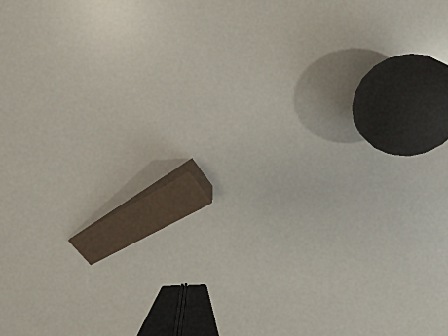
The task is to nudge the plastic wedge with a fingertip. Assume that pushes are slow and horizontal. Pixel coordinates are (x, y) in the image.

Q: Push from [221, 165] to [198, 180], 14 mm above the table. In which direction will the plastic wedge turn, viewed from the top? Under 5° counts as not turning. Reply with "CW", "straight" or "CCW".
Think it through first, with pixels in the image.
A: In the image, it goes mostly left.
The center of mass is at [154, 207].
The push's line passes through the center of mass.
Pushing left, through the center of mass, slides it with almost no turn.
Answer: straight
